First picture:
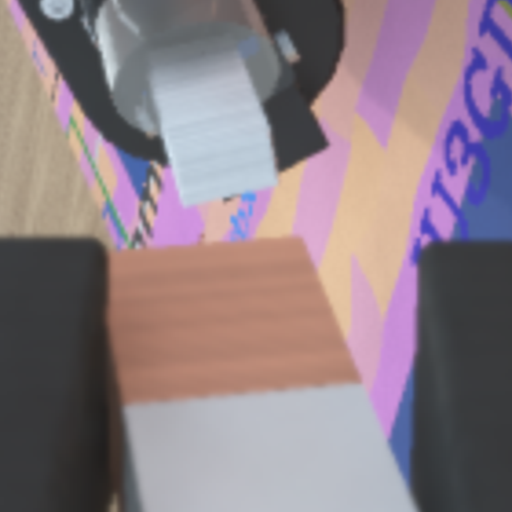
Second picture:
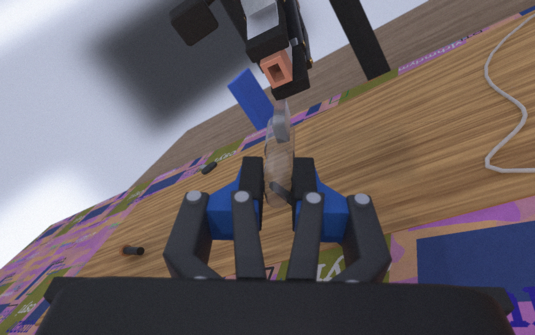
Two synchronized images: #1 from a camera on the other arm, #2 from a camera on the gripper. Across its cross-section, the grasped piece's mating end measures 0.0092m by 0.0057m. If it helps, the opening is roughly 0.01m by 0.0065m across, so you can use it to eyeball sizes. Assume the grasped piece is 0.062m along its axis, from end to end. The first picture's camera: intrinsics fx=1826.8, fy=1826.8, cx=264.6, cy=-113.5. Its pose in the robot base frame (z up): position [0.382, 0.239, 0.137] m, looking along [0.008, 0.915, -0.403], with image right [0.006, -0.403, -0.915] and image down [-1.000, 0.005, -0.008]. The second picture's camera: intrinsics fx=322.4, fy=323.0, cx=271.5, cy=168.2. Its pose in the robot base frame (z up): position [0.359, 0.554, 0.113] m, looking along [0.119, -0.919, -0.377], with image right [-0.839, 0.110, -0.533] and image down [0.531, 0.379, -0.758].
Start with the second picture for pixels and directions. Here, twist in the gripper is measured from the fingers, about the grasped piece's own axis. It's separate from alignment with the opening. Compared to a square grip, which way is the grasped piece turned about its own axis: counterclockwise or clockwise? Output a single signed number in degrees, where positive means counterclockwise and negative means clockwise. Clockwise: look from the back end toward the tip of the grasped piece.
16

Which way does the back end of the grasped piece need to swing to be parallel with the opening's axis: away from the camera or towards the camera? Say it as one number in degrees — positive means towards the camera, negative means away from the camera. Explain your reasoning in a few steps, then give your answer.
Tip at (282, 107)
50 mm back along its center line: (278, 177)
If it were straight, that would be at (280, 176)
The difference has a component of 1.1 px away from the camera
At about 1.86 px/mm, that's 1.1 / 1.86 = 0.6 mm
Its back end leans asin(0.6 / 50) = 1° that way, so its tip points towards the camera
Answer: 1

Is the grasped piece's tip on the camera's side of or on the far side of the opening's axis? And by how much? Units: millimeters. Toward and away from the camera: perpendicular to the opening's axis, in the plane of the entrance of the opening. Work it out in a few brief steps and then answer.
The second picture: tip at (282, 107), opening at (276, 73)
The first picture: tip at (227, 170), opening at (198, 312)
Let g be the gap along the axis, d the offset away from the second picture's camera, and s the offset to the right in the second picture
s ≈ 4.2 mm
In the second picture it looks 16.1 mm out along the axis: 0.44 g + 0.9 d - 0.02 s = 16.1
In the first picture it looks 6.0 mm across the axis (right is positive): 0.97 d + 0.25 s = 6.0
Solving: g = 26.3 mm, d = 5.1 mm
Answer: far side, 5.1 mm

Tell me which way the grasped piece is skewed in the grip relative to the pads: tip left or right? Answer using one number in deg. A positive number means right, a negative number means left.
2

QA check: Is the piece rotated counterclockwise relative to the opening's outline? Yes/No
No

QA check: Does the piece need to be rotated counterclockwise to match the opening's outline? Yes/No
Yes

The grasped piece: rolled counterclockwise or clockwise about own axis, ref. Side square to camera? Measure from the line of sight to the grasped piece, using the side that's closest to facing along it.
counterclockwise

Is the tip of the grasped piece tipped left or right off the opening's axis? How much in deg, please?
right, 1°
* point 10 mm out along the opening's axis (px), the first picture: (181, 249)
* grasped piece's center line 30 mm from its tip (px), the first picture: (182, 40)
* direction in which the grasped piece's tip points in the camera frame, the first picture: [0.18, 0.32, -0.93]
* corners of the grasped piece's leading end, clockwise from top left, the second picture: (275, 101), (285, 98), (290, 113), (279, 115)
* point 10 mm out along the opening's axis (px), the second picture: (275, 81)
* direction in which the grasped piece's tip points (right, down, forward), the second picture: [0.06, -0.68, 0.73]
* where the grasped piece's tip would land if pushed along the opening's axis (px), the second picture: (283, 82)
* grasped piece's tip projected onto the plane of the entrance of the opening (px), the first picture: (280, 320)

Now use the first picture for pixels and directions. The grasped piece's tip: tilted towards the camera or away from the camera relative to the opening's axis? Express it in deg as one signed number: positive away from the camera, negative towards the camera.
1

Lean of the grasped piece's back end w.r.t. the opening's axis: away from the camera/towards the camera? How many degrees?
towards, 1°
